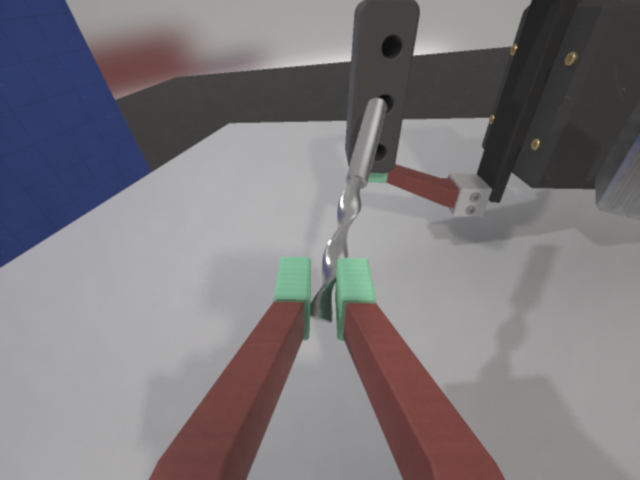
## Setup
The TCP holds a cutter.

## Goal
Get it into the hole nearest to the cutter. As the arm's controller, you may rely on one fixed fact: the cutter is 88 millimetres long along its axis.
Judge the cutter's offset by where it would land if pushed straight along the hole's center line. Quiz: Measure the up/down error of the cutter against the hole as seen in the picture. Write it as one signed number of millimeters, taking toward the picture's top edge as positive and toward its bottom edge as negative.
+2.5 mm
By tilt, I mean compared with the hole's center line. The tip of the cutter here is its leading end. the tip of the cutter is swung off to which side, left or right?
right
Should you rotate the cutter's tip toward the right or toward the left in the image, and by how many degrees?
Toward the left, 15°
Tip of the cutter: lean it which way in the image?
Left
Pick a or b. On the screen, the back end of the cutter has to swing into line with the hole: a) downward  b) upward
b
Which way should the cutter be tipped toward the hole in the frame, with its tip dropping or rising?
dropping
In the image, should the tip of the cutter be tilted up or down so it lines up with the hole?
down
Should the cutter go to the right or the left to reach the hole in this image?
The right
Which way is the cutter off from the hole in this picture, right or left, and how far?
Left, 5.2 mm
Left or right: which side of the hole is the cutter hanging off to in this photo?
left
